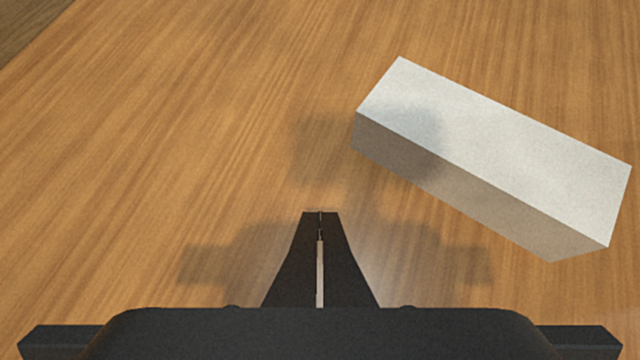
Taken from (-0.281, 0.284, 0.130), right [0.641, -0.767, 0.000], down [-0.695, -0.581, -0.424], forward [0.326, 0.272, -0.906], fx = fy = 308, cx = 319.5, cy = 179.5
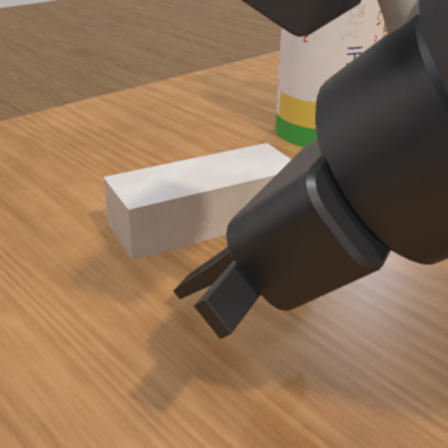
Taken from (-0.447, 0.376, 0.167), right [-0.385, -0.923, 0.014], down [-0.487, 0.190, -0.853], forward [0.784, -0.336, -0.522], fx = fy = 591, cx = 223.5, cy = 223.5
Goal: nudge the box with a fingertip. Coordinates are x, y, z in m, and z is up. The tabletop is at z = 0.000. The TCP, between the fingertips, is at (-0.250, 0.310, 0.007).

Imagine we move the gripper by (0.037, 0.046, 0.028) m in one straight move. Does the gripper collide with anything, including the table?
No
